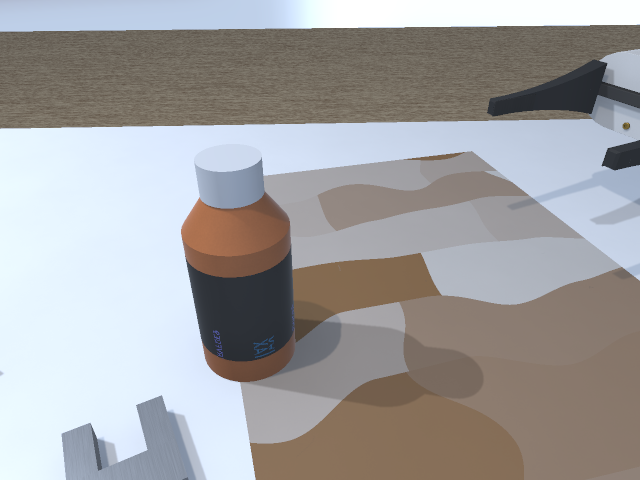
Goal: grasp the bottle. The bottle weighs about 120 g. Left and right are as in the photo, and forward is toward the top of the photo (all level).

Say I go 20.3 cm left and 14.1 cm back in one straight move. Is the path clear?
No
